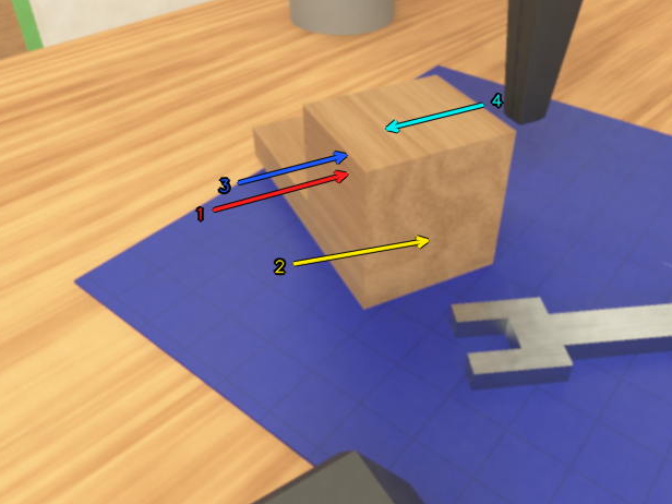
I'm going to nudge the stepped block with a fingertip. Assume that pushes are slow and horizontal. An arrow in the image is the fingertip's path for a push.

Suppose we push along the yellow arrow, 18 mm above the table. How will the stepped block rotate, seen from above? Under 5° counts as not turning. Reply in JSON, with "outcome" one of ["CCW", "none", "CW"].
{"outcome": "CCW"}
